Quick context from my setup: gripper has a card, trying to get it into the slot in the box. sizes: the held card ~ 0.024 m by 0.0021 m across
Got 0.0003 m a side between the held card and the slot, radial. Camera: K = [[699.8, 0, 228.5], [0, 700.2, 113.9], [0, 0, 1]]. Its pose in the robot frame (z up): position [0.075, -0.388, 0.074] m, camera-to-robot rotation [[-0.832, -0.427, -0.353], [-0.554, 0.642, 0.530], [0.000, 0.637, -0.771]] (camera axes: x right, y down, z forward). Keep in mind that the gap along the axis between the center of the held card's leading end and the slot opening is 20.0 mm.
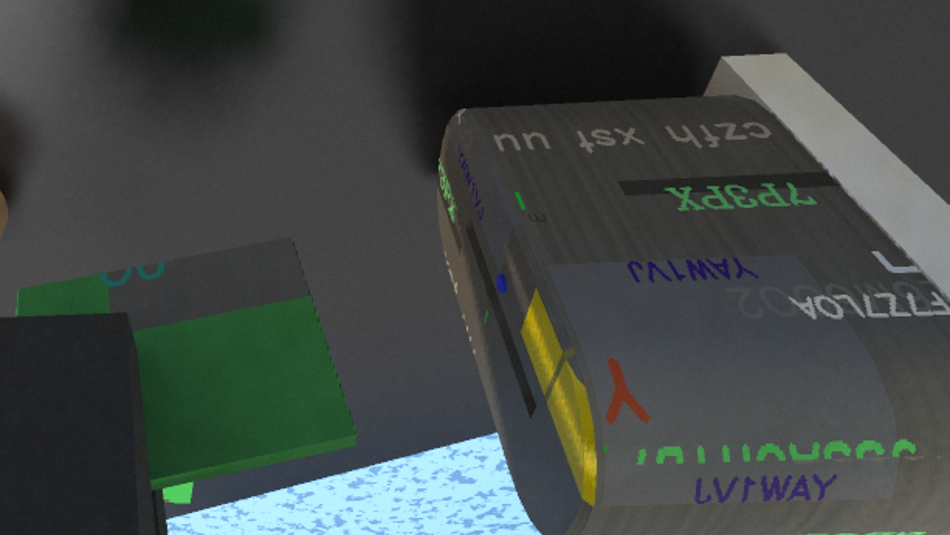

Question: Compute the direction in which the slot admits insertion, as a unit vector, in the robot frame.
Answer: [-0.79, -0.61, 0.00]
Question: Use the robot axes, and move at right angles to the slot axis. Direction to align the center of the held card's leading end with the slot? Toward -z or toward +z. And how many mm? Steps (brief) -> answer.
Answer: Move toward the bottom of the picture ≈ -1.6 mm, along [-0.34, 0.44, 0.83]
Move away from the viewer ≈ 5.0 mm, along [-0.51, 0.66, -0.56]
z: -1.6 × 0.83 + 5.0 × -0.56 = -4.1 mm
Final answer: -z, 4.1 mm
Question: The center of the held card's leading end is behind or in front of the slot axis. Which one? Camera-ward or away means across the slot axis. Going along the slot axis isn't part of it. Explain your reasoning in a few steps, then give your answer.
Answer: Leading end at [320, 328], slot at [496, 306]
Gap along the axis ≈ 20.0 mm
Pushed straight in, it lands at [513, 321]
Its miss has a component of 14.9 px toward the viewer
Scale that way ≈ 2.99 px/mm
Offset = 14.9 / 2.99 = 5.0 mm
Final answer: in front
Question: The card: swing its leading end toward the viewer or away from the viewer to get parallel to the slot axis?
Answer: toward
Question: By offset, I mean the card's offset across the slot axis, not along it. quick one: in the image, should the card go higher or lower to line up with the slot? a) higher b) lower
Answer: a
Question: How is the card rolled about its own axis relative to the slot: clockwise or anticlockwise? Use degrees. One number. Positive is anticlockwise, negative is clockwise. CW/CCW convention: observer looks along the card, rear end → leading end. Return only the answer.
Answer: 0
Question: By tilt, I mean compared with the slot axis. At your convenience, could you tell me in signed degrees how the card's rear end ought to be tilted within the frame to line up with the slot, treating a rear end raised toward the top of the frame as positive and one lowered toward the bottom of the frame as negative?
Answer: +9°
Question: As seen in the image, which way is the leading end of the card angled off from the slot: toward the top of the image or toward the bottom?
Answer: top
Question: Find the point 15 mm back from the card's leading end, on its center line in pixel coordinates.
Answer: [180, 357]
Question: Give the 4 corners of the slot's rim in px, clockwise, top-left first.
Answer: [469, 215], [536, 405], [530, 419], [465, 229]
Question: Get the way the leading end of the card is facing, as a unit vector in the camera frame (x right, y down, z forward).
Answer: [0.98, -0.17, 0.09]
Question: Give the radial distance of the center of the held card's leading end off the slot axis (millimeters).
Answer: 5.2 mm
